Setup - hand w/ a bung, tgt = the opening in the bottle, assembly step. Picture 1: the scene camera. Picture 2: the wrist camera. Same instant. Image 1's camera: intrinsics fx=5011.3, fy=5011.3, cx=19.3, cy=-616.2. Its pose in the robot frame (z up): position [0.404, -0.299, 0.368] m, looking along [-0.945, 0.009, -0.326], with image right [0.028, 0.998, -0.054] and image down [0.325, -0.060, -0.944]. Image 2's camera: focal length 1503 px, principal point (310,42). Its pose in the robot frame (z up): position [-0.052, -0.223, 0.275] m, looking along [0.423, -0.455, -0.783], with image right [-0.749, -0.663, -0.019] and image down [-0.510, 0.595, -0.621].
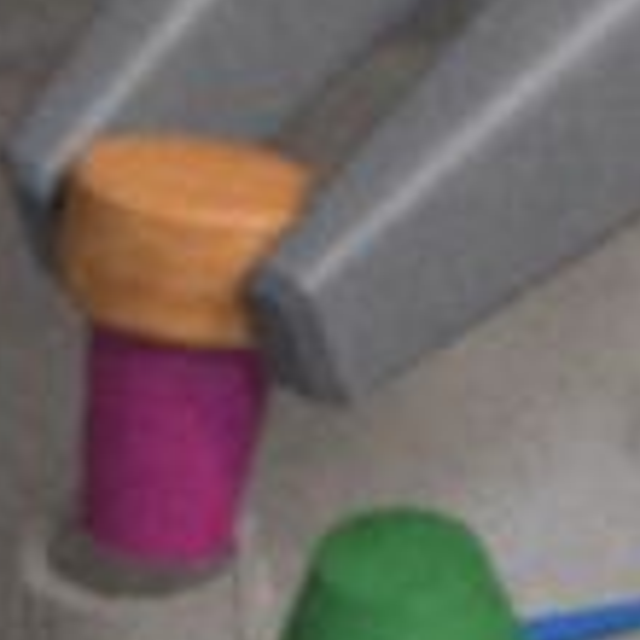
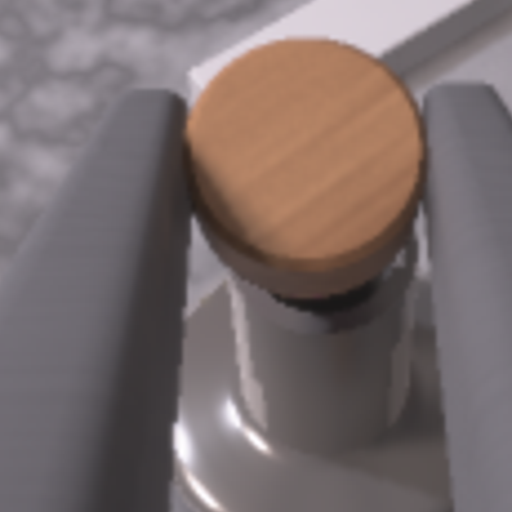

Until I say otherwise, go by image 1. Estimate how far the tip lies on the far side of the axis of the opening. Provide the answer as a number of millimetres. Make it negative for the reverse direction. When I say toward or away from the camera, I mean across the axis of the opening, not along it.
-1.1

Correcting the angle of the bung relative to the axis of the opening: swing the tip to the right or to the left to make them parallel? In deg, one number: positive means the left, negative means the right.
-11

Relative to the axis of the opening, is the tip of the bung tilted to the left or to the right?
Left

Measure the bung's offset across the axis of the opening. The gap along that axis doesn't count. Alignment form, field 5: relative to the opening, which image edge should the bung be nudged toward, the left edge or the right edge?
Left edge

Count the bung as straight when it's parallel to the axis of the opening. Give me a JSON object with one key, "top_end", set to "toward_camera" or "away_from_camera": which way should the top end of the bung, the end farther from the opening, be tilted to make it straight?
{"top_end": "toward_camera"}

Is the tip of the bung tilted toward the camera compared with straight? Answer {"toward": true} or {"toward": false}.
{"toward": true}

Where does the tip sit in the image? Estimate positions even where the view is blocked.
(155,533)

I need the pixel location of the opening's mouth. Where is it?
(141,546)

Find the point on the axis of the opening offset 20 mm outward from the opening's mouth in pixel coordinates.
(130,352)

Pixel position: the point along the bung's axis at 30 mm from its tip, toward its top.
(200,213)

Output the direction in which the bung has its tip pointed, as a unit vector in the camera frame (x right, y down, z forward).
[-0.13, 0.98, 0.13]

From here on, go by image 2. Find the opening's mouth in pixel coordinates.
(322,247)

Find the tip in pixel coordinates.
(307,240)

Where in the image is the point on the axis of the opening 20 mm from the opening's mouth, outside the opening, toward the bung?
(319,152)

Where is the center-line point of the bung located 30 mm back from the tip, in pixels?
(306,159)

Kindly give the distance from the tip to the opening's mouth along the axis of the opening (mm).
2.0 mm

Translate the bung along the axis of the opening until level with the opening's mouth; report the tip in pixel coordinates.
(307,249)

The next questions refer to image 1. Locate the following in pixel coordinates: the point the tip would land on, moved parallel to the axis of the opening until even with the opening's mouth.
(156,552)

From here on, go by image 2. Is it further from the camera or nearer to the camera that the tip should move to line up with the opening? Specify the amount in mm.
Further, 0.2 mm

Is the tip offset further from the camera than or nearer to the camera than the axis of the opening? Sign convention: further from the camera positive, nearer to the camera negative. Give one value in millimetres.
-0.2
